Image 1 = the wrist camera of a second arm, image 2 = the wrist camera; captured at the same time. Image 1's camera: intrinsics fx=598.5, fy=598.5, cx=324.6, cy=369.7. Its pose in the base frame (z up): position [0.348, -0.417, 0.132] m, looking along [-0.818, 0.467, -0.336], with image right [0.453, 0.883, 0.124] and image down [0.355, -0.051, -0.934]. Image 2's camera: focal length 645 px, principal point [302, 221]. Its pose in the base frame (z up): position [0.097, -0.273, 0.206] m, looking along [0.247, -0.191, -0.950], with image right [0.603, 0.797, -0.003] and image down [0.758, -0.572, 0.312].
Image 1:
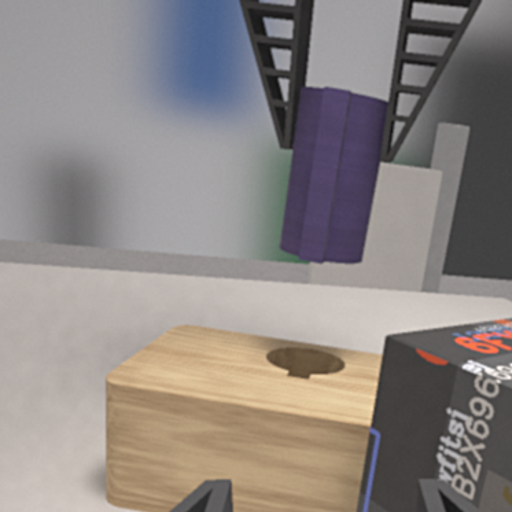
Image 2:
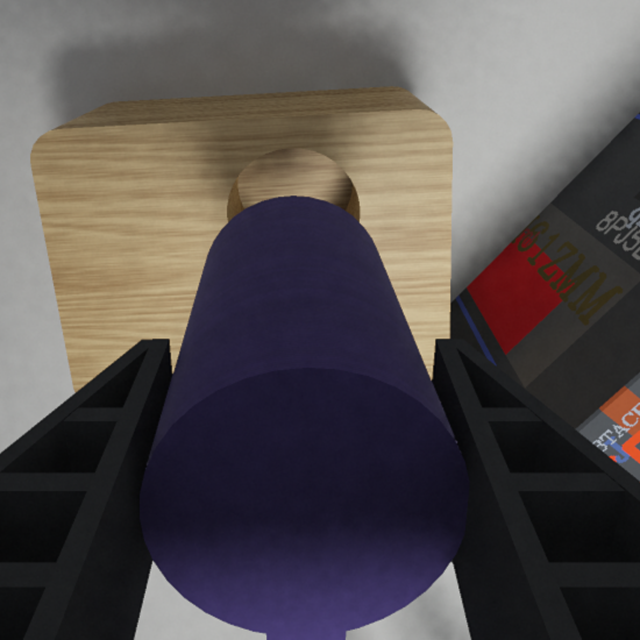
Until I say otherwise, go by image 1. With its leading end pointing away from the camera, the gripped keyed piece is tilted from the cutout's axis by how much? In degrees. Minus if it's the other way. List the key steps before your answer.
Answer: If it were straight, the gripped keyed piece would be seen about 81° from end-on
It's seen about 81° from end-on
Its back end leans 81 - 81 = 0°
So: 0
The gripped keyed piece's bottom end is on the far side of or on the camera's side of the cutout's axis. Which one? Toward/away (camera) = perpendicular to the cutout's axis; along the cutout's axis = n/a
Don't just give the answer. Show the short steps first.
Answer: Image 1: leading end at [320, 253], cutout at [305, 360]
Image 2: leading end at [293, 281], cutout at [293, 213]
Let g be the gap along the axis, d the offset away from image 1's camera, and s the offset to the right in image 1
s ≈ 0.9 mm
In image 1 it looks 43.1 mm out along the axis: 0.95 g + 0.32 d = 43.1
In image 2 it looks 12.8 mm out along the axis: 0.3 g - 0.93 d - 0.21 s = 12.8
Solving: g = 45.2 mm, d = 0.6 mm
So: far side
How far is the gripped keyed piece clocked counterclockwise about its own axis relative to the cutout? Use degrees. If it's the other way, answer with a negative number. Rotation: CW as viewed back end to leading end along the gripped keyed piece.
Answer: -3
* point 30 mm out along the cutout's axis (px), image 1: [314, 291]
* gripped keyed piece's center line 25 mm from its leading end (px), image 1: [331, 189]
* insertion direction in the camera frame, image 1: [-0.12, 0.93, 0.34]
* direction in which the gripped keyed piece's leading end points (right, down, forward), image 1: [-0.16, 0.93, 0.34]
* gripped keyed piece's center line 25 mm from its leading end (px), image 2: [297, 348]
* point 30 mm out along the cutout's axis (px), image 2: [291, 256]
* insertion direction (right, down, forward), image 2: [0.00, -0.31, 0.95]
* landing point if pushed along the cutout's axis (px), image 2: [296, 210]
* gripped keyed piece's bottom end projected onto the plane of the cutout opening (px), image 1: [308, 359]
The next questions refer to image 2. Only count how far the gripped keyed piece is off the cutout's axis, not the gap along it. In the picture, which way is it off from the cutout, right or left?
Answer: right
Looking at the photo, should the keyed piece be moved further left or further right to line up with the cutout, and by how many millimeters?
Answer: Further left, 0.7 mm
